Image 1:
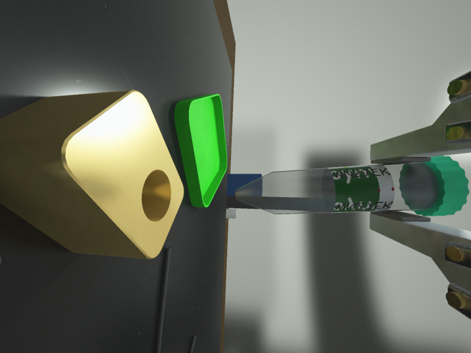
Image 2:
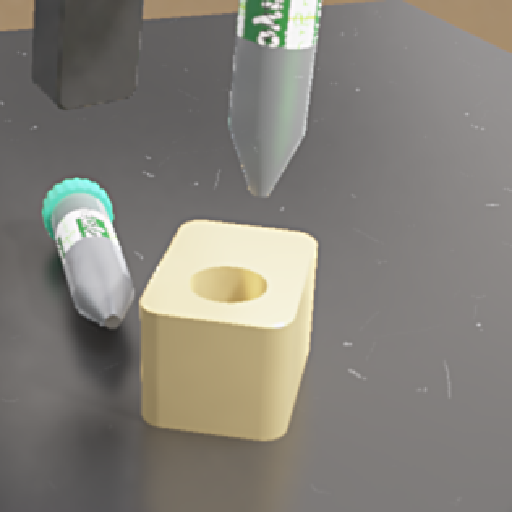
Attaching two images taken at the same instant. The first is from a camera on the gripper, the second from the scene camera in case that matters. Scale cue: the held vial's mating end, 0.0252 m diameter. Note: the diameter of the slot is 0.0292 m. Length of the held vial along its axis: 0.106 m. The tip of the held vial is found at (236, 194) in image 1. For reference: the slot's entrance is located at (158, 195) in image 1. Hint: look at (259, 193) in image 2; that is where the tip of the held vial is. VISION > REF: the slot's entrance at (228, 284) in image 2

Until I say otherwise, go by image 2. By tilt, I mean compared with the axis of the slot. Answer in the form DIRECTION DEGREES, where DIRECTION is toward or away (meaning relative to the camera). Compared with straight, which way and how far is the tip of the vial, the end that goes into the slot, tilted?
toward 2.3
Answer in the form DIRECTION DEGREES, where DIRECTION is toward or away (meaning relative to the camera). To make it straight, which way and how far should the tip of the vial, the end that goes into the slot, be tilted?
away 2.3
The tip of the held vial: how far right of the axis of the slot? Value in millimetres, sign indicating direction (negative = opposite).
9.6
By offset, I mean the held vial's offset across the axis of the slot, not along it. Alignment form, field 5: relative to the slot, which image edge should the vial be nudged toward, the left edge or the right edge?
Left edge
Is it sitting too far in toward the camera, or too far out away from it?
Too far in toward the camera
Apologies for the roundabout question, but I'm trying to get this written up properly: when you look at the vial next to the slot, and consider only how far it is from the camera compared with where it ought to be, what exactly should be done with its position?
Move it farther from the camera
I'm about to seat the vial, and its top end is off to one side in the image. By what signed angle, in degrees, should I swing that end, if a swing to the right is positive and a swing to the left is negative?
-3.3°
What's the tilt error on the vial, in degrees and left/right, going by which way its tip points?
3.3° left
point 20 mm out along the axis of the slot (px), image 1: (191, 196)
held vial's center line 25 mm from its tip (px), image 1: (277, 192)
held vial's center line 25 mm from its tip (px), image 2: (267, 121)
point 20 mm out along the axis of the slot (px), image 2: (230, 234)
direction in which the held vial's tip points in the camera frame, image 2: [-0.13, 0.86, 0.50]
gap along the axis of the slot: 41.9 mm
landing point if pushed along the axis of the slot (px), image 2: (254, 302)
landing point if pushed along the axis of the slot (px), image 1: (172, 193)
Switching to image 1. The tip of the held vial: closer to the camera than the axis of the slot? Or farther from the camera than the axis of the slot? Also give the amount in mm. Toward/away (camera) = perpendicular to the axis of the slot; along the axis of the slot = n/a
16.1 mm farther
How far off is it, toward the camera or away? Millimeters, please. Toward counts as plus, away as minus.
-16.1 mm
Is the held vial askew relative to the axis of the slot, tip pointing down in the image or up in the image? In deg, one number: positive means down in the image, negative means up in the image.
4.0
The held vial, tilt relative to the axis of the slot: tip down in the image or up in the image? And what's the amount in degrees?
4.0 degrees down
